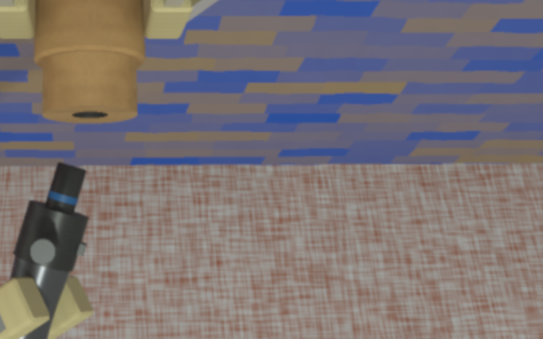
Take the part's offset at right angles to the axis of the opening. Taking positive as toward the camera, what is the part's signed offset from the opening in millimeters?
-9.3 mm
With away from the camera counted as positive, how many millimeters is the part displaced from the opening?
9.3 mm
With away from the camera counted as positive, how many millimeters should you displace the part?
-9.3 mm
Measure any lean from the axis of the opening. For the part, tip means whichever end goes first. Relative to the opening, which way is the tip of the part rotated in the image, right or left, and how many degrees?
Right, 17 degrees
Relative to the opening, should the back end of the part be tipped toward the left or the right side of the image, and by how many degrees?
Toward the right side, 17 degrees
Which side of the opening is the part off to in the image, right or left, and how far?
Left, 3.0 mm
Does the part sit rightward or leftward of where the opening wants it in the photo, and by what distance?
Leftward, 3.0 mm
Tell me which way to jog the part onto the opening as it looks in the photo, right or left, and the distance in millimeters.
Right, 3.0 millimeters
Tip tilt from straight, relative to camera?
9° toward the camera.
